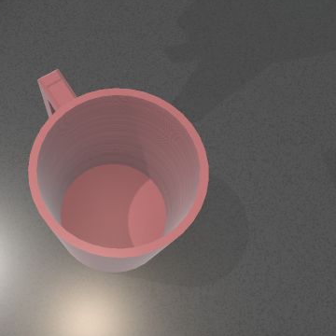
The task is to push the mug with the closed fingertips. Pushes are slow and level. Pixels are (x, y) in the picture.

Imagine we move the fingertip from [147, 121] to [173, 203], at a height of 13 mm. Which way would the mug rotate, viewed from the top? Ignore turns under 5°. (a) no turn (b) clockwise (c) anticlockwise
b
